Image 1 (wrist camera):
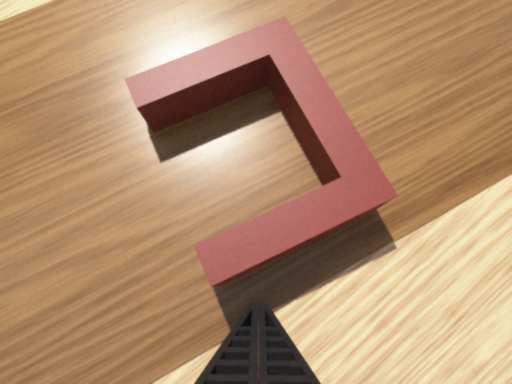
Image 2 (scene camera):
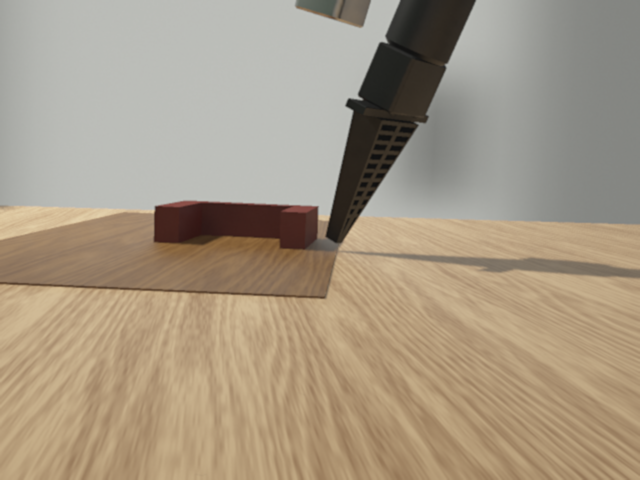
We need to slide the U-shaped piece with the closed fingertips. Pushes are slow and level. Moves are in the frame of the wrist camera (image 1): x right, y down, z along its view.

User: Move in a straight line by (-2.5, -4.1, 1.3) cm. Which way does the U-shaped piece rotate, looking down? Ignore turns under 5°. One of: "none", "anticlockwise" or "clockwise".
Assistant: clockwise
